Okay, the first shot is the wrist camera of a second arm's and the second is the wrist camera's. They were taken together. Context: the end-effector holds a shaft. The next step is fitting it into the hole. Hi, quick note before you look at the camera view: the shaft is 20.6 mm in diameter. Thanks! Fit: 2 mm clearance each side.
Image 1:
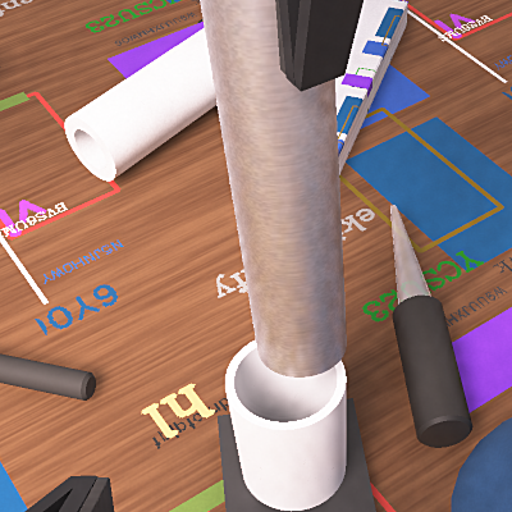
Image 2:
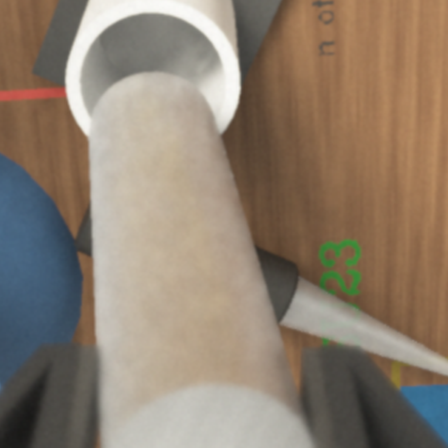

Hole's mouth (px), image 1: (285, 379)
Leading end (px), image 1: (302, 344)
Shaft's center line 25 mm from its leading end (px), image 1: (293, 258)
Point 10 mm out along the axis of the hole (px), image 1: (283, 352)
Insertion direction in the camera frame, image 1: [0.01, 0.55, 0.83]
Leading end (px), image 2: (152, 133)
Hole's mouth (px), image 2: (152, 84)
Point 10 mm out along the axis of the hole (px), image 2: (150, 104)
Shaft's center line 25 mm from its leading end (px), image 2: (163, 197)
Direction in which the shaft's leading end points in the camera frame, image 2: [-0.09, -0.47, 0.88]
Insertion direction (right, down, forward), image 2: [0.01, -0.45, 0.89]
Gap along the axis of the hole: 9 mm
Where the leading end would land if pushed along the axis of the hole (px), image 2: (155, 114)
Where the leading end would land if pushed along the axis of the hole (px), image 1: (303, 369)
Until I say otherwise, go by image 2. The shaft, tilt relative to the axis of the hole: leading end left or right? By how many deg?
6 degrees left
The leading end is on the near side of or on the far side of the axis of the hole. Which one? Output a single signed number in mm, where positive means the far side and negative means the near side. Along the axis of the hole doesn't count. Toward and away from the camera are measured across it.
+5
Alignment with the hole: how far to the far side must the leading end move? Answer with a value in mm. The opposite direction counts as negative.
-5
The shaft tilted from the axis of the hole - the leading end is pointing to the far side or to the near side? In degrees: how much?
1 degree to the near side
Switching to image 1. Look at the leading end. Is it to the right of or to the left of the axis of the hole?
Right
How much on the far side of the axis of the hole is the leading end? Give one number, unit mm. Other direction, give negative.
+3
